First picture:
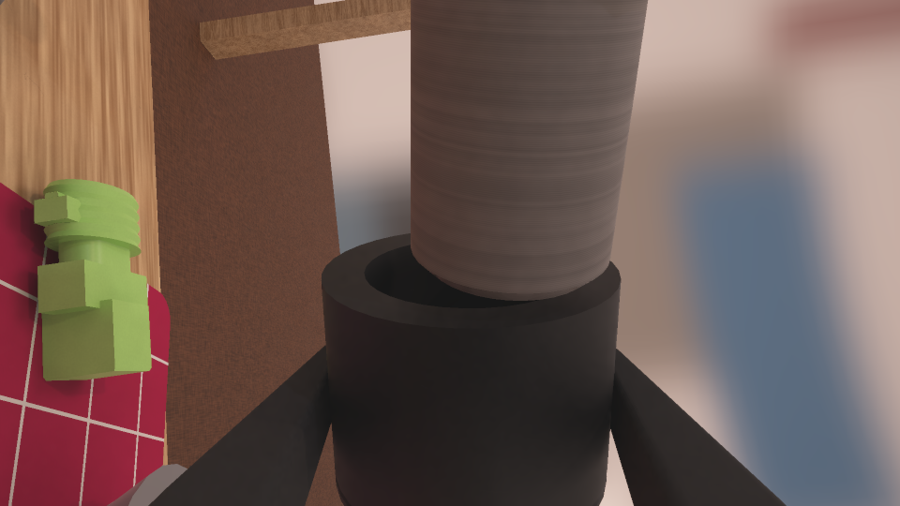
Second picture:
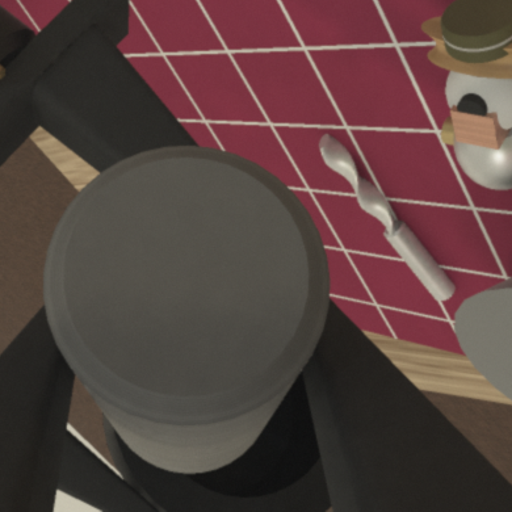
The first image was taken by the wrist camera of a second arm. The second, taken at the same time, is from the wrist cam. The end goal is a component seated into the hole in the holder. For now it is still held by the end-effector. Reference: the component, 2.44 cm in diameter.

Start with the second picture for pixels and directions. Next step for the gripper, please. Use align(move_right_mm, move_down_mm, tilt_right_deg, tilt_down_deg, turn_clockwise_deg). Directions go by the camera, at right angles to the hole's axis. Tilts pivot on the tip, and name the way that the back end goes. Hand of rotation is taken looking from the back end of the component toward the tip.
align(8.7, 1.0, 7, 3, 0)
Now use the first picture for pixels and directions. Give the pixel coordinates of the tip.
(508,260)
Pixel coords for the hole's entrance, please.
(469,268)
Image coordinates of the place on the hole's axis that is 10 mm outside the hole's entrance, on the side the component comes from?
(469,196)
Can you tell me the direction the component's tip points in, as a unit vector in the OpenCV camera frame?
[-0.03, 0.91, 0.42]
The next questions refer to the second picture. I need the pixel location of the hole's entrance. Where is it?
(242,396)
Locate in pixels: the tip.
(188,386)
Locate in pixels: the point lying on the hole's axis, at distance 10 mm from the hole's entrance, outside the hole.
(255,390)
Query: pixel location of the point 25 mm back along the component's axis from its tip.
(187,356)
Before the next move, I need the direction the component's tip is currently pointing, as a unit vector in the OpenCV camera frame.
[0.05, 0.39, 0.92]
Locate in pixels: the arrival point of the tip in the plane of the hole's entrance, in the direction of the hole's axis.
(185,389)
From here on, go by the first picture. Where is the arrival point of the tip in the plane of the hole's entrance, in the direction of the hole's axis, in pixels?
(507,286)
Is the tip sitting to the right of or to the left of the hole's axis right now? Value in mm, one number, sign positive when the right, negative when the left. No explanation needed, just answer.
5.0
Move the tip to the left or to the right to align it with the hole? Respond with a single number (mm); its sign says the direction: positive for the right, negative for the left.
-5.0
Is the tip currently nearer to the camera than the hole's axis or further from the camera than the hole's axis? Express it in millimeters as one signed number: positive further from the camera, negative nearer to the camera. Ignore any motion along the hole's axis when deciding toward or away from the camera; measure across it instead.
-7.2
